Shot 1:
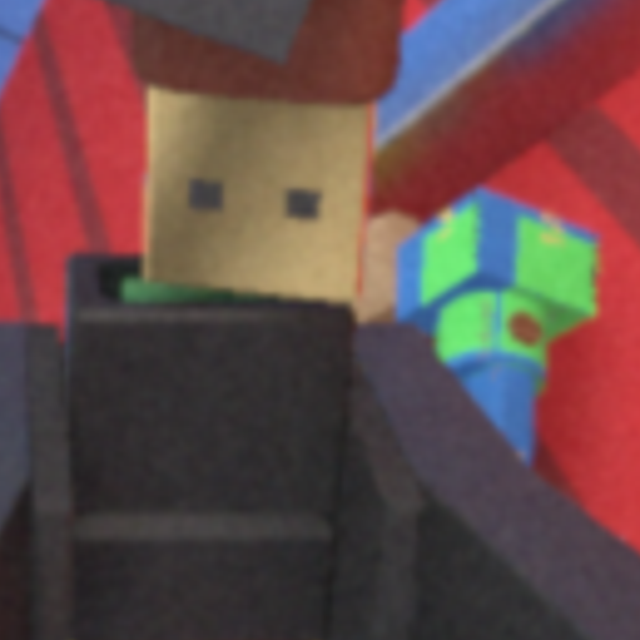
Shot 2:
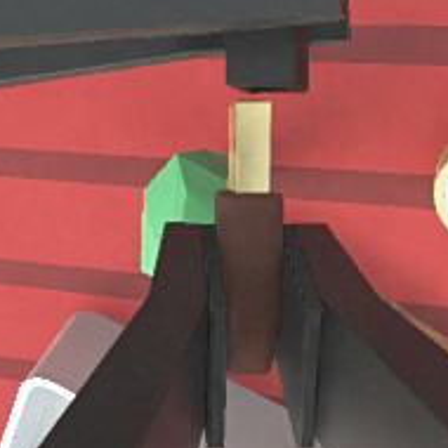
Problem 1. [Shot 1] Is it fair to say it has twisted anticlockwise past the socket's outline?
No

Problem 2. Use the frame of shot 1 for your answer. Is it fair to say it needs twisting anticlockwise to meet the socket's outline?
Yes

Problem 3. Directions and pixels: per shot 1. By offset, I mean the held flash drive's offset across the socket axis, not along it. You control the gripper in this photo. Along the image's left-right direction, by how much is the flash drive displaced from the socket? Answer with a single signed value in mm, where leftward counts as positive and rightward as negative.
-2.8 mm

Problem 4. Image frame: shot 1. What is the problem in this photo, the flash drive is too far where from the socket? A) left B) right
B

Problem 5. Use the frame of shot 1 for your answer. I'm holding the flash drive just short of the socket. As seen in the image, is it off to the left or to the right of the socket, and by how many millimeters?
To the right, 2.8 mm

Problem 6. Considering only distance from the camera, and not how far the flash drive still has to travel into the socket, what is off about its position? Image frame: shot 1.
It is too close to the camera

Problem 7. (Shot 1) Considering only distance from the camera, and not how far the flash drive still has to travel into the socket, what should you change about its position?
Move it farther from the camera
